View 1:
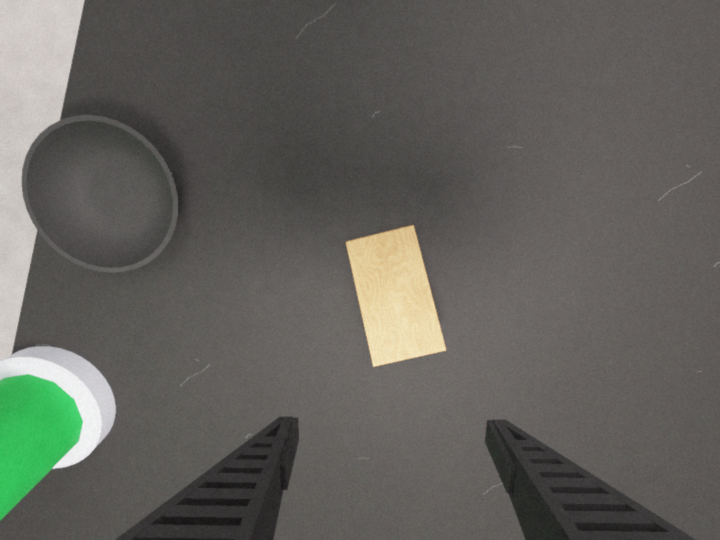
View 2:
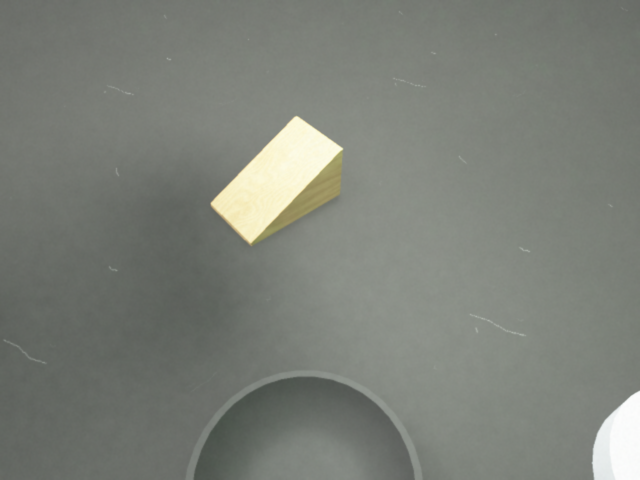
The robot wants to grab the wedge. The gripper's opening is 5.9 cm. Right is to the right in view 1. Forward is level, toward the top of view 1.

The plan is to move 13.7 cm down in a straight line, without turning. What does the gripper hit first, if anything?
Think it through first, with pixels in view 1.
Path of the gripper's tip: (392, 429) to (377, 293)
Height above the table: 15.6 cm to 1.9 cm
After 13.0 cm, a finger hits the wedge at (434, 304).
Answer: The wedge
